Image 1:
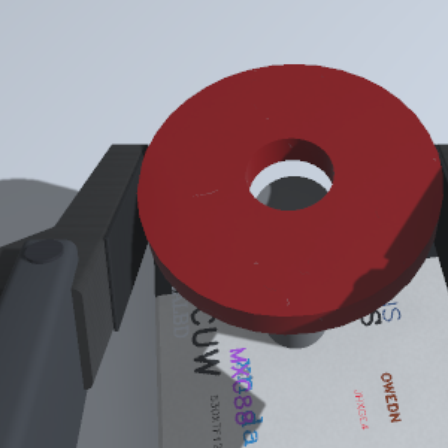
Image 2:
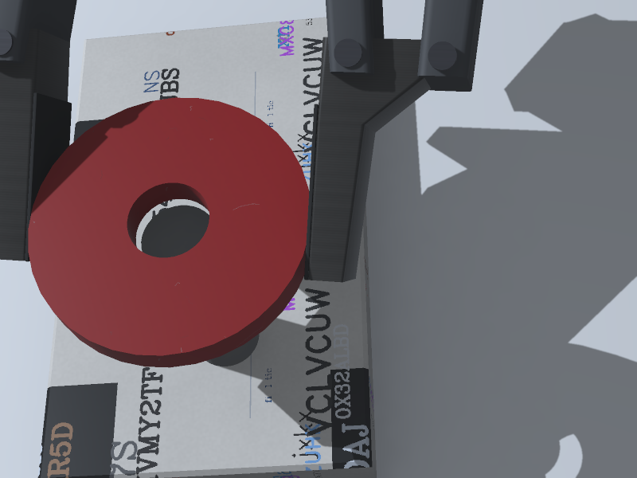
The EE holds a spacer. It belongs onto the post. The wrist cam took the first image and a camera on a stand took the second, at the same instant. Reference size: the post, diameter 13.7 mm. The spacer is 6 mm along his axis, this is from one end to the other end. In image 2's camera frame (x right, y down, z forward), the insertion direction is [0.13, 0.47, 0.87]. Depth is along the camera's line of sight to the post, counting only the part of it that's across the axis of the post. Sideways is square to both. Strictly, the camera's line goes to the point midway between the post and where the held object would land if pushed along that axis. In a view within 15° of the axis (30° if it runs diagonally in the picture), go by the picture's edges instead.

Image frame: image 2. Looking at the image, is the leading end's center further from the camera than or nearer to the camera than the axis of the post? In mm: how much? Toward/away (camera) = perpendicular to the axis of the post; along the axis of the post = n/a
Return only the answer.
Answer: Nearer, 1.1 mm
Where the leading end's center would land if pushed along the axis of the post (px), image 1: (291, 205)
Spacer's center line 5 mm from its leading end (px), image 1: (290, 176)
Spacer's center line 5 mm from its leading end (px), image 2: (169, 222)
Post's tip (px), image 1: (294, 210)
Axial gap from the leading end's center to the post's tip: 3.4 mm
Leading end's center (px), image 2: (175, 235)
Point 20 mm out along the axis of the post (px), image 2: (150, 180)
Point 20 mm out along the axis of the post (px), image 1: (293, 140)
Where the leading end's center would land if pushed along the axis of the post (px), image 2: (180, 244)
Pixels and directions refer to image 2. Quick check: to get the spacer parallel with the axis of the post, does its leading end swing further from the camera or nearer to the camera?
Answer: Nearer
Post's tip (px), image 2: (179, 239)
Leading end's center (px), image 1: (291, 194)
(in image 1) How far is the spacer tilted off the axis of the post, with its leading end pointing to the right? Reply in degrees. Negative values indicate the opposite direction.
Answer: 1
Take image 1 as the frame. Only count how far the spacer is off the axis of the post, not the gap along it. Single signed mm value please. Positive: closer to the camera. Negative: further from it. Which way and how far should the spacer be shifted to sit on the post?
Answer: 1.0
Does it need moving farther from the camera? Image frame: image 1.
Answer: No.
